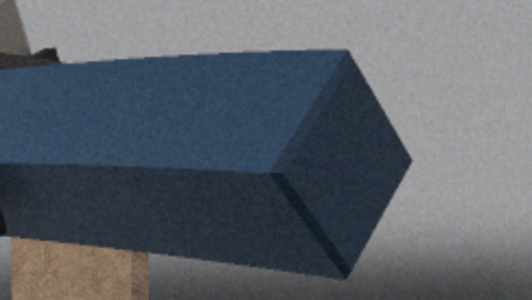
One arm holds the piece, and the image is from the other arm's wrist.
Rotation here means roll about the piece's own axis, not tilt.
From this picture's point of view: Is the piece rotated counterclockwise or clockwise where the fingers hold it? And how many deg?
counterclockwise, 25°
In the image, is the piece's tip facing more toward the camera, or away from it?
toward
